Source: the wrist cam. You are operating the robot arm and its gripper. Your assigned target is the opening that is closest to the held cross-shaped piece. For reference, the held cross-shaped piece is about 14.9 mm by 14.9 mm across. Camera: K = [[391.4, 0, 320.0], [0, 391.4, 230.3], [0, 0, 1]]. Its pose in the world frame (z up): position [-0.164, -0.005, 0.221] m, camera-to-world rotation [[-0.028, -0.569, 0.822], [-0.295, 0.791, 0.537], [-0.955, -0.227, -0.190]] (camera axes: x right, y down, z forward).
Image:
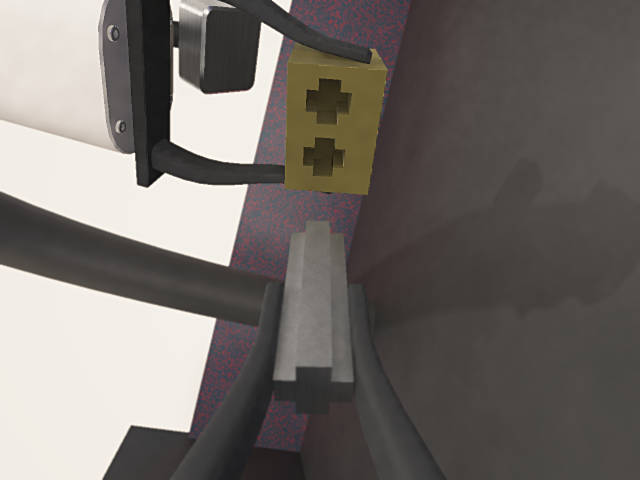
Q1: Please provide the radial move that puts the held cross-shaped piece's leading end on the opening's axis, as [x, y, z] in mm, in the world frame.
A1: [0.0, -4.9, -0.3]

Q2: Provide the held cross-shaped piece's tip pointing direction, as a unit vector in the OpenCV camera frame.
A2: [0.01, -0.56, 0.83]

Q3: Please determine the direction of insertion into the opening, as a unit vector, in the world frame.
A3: [1.00, 0.00, -0.04]

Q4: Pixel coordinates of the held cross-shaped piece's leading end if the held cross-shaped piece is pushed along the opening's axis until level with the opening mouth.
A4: [319, 168]

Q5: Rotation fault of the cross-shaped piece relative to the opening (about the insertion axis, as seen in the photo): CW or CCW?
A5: CCW

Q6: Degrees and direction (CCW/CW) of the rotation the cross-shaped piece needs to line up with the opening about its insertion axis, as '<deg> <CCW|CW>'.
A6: 3 CW

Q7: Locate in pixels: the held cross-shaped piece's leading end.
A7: [317, 242]

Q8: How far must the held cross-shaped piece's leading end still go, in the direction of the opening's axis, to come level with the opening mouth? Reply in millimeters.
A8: 50.6 mm

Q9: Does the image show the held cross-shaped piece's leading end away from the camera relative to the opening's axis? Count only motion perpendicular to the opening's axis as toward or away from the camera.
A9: yes

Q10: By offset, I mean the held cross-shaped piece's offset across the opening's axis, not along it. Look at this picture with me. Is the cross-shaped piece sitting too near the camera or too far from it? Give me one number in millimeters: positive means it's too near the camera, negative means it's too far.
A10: -4.6 mm

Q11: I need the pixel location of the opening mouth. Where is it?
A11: [323, 157]
